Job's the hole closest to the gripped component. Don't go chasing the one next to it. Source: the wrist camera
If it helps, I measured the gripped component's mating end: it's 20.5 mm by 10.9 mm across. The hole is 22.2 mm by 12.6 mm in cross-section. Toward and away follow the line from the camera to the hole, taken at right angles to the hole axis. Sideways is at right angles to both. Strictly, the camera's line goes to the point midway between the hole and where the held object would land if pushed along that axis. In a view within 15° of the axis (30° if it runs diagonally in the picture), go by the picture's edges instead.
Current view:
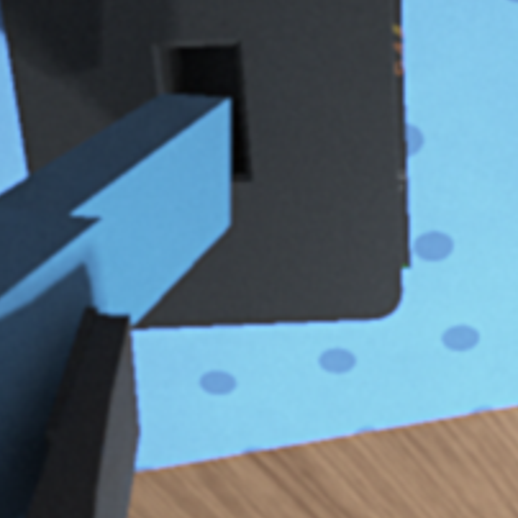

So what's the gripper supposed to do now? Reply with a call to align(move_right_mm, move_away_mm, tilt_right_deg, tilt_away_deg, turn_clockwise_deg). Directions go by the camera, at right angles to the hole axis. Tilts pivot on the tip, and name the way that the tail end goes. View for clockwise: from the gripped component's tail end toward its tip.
align(-2.0, -3.4, 10, -2, -4)
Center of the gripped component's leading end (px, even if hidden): (198, 158)
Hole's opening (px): (203, 113)
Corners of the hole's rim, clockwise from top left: (158, 48), (235, 45), (246, 176), (173, 179)
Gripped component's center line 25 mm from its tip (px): (146, 200)
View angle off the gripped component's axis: 22.4°
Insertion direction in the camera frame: [0.00, -0.43, 0.90]
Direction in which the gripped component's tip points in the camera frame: [0.18, -0.38, 0.91]
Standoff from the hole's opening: 13 mm
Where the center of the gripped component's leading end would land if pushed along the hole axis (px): (207, 136)
